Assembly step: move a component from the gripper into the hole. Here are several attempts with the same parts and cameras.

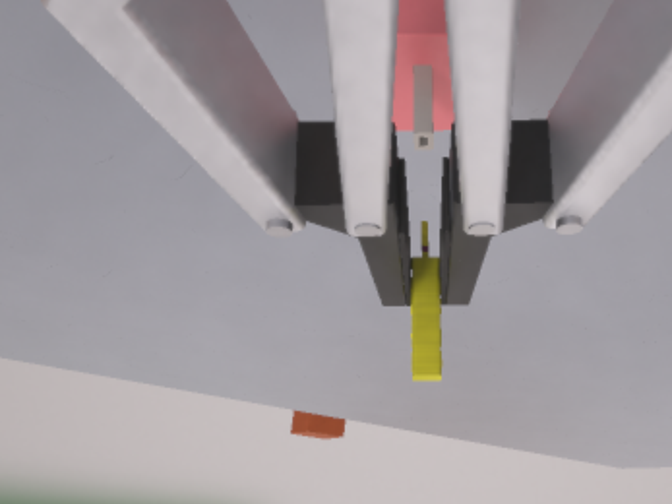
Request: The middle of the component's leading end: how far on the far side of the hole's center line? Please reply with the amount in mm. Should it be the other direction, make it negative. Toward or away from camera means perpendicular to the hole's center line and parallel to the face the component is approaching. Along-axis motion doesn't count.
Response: 0.0
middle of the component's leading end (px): (424, 224)
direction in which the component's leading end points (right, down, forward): [-0.02, -0.97, 0.24]

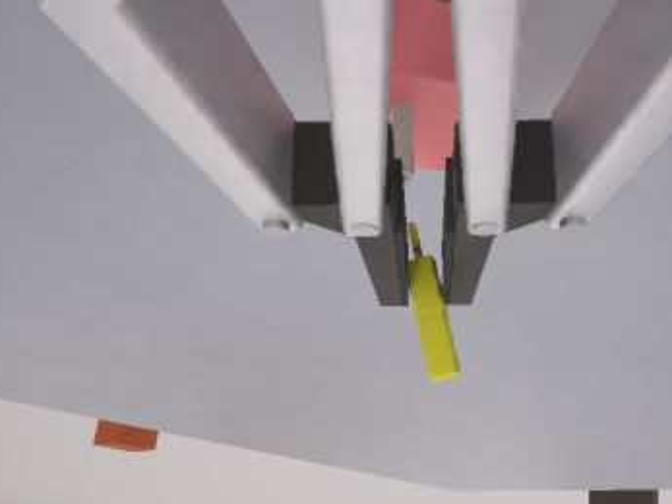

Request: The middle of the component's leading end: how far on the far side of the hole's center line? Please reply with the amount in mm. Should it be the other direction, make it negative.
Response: -0.8
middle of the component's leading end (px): (411, 224)
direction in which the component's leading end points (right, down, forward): [-0.21, -0.95, 0.21]

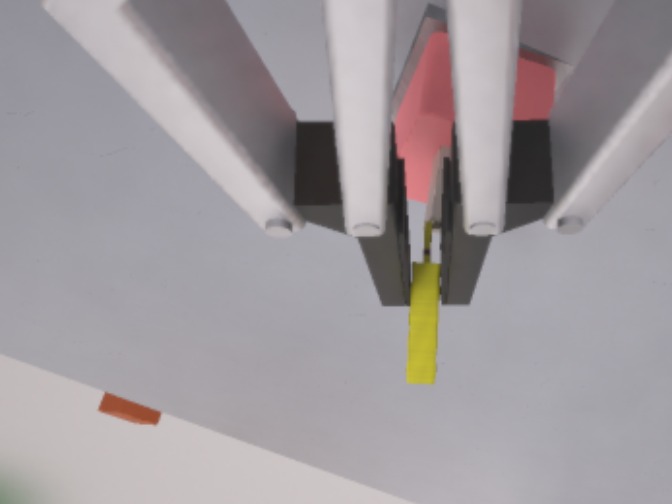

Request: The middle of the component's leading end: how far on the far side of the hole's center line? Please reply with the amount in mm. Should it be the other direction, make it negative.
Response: -2.1
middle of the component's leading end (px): (428, 222)
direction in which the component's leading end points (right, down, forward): [0.05, -1.00, -0.01]

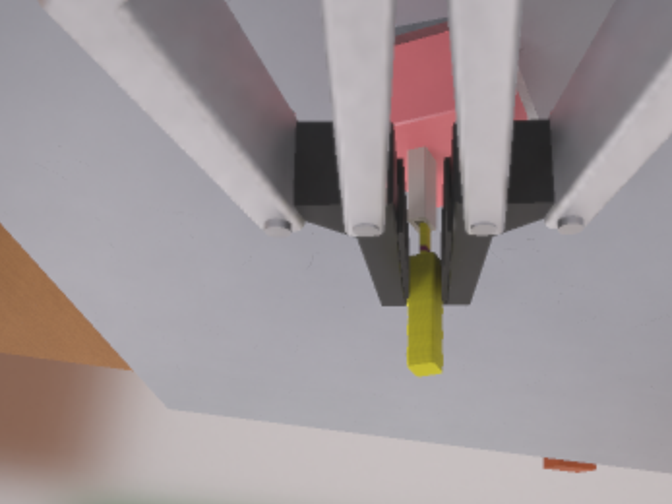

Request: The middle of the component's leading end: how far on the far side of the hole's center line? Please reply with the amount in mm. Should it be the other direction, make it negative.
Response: +0.4
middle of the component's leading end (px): (425, 227)
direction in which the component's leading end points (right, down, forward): [0.00, -0.91, 0.42]

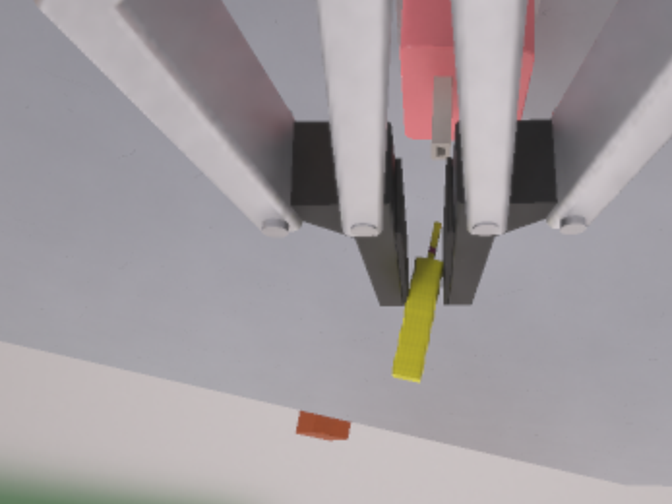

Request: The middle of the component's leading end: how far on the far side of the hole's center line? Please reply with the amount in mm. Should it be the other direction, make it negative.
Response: -3.5
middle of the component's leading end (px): (438, 224)
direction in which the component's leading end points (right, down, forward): [0.19, -0.97, 0.16]

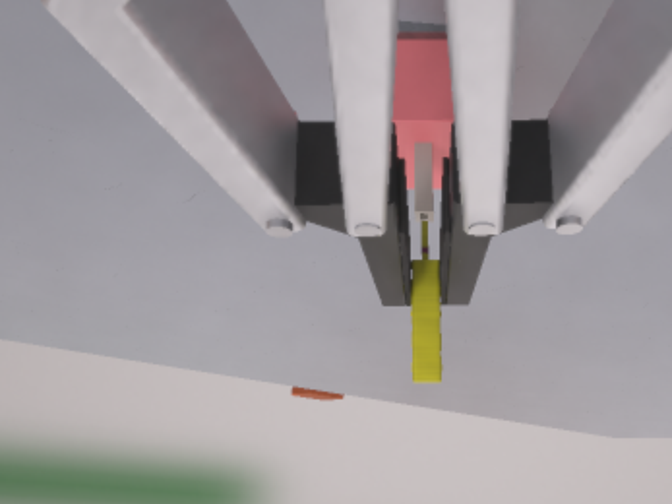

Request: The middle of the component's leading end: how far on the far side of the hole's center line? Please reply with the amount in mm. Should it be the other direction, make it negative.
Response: -16.2
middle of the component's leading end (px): (424, 223)
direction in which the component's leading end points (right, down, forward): [-0.02, -0.99, 0.11]

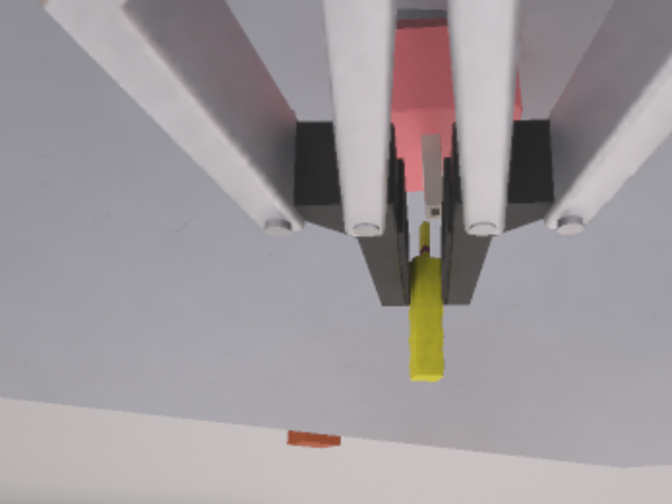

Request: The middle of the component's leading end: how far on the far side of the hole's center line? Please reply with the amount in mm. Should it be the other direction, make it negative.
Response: -3.4
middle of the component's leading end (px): (424, 224)
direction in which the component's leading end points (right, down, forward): [-0.02, -0.97, 0.24]
